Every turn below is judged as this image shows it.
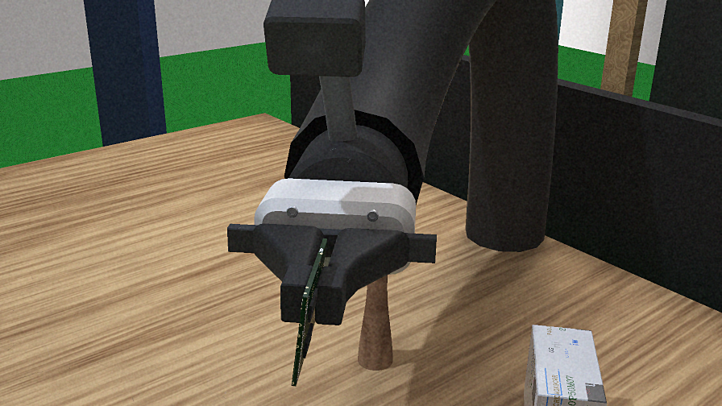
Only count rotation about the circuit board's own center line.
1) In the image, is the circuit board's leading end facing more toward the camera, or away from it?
Toward

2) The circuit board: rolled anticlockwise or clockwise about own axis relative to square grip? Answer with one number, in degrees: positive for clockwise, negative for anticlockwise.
7
